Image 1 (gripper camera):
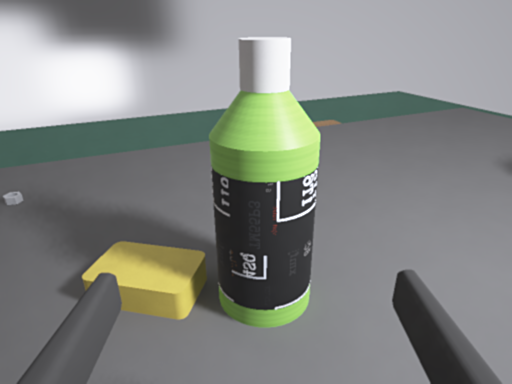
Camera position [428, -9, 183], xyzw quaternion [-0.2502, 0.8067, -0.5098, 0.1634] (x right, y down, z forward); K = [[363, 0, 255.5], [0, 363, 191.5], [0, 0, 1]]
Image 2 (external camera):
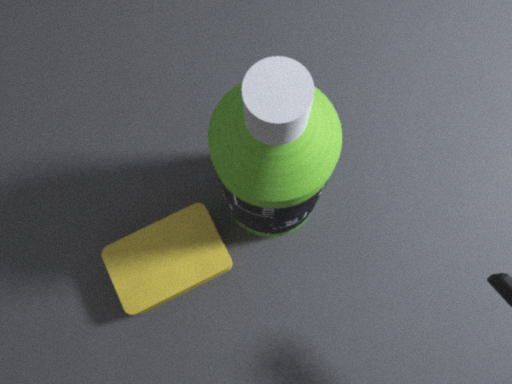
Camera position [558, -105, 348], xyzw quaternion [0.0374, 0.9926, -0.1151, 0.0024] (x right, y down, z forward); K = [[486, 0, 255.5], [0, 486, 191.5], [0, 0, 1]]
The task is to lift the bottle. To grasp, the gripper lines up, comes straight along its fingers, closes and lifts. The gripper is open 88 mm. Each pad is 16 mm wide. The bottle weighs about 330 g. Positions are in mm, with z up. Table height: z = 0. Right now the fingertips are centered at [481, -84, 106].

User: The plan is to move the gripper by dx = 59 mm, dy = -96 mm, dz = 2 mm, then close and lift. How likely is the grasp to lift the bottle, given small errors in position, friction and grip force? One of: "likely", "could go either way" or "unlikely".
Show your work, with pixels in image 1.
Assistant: Open fingertips: [194, 160] and [341, 158]
Their height above the table: 108 mm
Way in: clear.
The fingers overlap it by 26 mm from their tips.
Width at the pads: 63 mm
Once gripped, the pads press on it about 15° from head-on.
Weight: about 330 g
Center of mass: [264, 208]
The pads can hold that.
Answer: likely

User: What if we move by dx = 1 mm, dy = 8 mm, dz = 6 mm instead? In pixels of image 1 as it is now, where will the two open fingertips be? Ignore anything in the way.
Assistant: [93, 288] and [388, 285]

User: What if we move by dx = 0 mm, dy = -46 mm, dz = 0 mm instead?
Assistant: [213, 227] and [426, 225]

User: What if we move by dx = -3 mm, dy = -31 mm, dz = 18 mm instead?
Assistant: [188, 205] and [435, 203]
